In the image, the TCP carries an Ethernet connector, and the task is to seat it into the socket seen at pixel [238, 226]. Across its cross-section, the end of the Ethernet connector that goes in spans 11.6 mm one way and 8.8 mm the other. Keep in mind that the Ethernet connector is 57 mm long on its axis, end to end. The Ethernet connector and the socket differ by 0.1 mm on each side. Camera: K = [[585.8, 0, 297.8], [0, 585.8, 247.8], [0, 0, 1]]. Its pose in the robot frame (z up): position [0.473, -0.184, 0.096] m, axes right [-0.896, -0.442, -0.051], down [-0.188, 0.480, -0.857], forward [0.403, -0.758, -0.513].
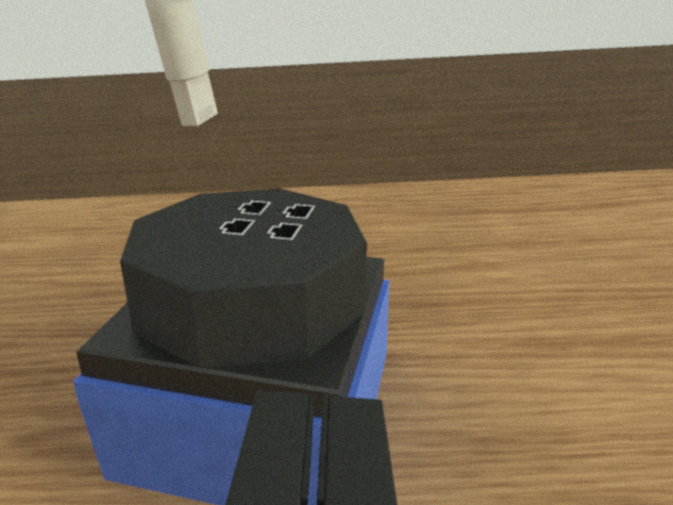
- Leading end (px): (200, 119)
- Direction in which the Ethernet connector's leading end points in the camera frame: [0.17, 0.85, 0.50]
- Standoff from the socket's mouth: 39.9 mm
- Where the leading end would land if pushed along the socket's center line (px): (211, 228)
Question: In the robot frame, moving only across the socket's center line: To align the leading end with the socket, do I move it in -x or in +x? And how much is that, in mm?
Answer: -x, 8.6 mm
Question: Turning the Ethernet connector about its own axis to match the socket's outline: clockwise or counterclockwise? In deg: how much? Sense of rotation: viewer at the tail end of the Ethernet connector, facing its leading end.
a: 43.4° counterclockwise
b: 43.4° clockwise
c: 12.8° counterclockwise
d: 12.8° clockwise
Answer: c
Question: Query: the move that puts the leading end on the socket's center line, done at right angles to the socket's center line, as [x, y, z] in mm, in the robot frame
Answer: [-8.6, -5.3, -0.3]
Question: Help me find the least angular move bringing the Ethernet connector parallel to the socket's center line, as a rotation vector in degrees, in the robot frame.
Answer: [8, -5, -1]
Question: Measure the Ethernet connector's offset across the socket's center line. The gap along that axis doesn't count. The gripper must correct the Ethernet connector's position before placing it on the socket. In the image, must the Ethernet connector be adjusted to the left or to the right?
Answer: To the right
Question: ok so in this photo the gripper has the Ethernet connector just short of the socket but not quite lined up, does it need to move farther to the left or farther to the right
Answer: farther to the right
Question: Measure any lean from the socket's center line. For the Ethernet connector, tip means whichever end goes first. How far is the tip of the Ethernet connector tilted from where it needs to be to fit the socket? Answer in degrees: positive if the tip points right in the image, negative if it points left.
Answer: +8.7°
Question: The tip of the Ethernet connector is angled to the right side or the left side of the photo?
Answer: It is angled to the right side.
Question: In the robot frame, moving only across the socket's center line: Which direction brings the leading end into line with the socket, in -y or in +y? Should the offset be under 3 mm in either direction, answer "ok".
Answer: -y
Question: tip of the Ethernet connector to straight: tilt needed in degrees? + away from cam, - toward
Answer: -3.4°
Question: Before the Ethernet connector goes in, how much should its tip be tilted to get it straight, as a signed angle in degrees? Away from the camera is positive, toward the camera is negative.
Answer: -3.4°
